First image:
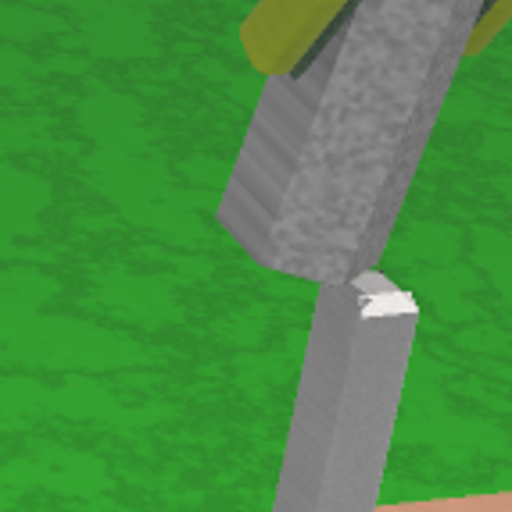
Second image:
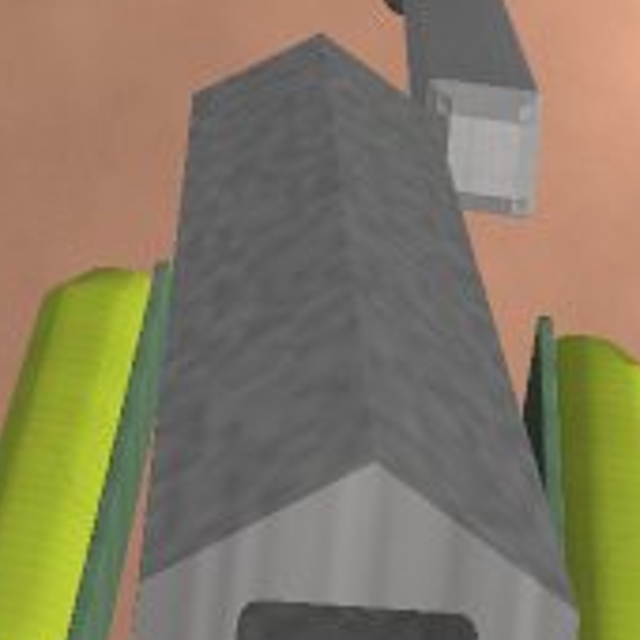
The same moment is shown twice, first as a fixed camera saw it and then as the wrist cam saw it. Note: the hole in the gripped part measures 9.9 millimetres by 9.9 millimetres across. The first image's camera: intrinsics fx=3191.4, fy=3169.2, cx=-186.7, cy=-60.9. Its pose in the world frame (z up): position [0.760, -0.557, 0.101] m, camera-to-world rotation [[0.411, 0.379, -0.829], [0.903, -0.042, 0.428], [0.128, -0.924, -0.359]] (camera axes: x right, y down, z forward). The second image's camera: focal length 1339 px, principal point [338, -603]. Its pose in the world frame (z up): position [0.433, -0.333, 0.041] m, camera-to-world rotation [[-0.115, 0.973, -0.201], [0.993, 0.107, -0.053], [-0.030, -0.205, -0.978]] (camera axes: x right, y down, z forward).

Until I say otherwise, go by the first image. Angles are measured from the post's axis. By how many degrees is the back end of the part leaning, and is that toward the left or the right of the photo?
9°, toward the right.
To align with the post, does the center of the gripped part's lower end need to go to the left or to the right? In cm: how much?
right, 1.03 cm
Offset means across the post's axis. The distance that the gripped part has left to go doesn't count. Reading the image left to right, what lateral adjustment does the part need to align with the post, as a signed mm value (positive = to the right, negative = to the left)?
+10.3 mm
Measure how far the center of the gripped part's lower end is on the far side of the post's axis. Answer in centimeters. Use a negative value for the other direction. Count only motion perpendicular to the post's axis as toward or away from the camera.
-0.90
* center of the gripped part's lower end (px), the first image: [295, 242]
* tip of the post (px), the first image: [372, 283]
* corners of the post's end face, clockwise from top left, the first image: [330, 271], [380, 266], [415, 294], [364, 300]
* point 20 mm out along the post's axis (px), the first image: [403, 142]
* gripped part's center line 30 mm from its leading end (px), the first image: [376, 34]
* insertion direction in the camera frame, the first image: [-0.13, 0.92, 0.36]
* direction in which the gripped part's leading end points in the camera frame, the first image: [-0.26, 0.88, 0.40]
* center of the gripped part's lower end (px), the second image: [306, 175]
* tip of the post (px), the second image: [481, 156]
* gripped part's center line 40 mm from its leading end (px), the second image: [337, 610]
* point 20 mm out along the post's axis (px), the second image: [504, 263]
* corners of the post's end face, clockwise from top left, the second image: [438, 97], [534, 110], [526, 216], [428, 202]
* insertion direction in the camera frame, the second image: [0.03, 0.21, 0.98]
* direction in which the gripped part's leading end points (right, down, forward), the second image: [-0.06, 0.09, 0.99]
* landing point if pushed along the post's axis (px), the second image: [311, 142]
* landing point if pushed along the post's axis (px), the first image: [284, 295]
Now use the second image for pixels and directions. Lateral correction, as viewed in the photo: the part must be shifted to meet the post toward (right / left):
Right
